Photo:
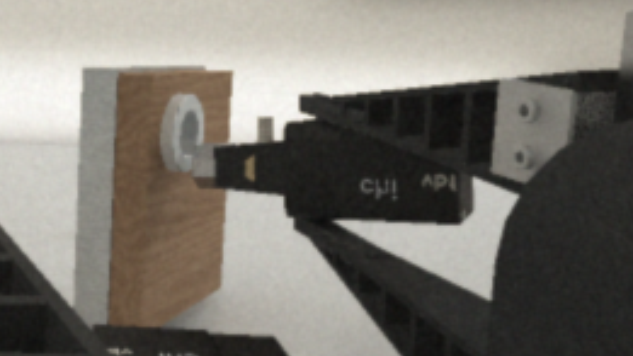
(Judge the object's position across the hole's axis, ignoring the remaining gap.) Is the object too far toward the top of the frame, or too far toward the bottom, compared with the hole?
Too far toward the bottom

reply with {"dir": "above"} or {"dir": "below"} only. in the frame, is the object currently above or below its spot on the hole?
{"dir": "below"}

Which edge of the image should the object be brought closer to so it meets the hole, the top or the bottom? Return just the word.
top

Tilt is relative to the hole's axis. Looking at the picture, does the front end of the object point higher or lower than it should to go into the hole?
lower

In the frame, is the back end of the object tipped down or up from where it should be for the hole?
up

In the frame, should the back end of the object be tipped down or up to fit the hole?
down
